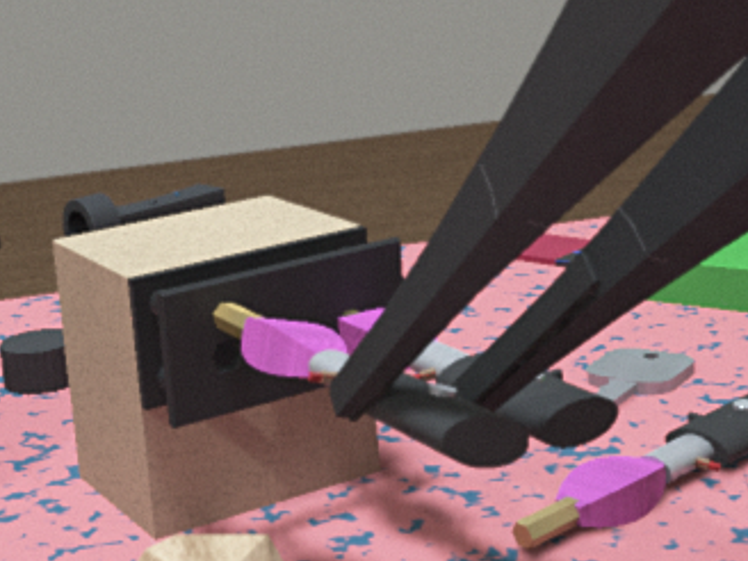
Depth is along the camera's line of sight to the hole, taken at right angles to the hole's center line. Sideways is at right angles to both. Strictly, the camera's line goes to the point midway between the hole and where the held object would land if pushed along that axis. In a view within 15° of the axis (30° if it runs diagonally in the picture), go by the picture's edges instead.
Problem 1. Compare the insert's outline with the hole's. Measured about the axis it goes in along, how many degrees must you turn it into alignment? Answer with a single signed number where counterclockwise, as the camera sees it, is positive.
+18 degrees
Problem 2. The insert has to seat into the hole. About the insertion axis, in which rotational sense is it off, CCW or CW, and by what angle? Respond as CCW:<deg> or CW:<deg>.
CW:18
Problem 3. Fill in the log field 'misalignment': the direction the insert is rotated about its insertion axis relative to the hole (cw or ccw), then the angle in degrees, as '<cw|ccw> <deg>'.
cw 18
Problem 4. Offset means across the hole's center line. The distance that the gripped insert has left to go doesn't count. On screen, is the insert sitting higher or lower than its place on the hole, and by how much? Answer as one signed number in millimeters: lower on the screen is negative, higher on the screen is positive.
+7 mm
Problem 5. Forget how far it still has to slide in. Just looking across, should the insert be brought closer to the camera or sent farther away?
farther away
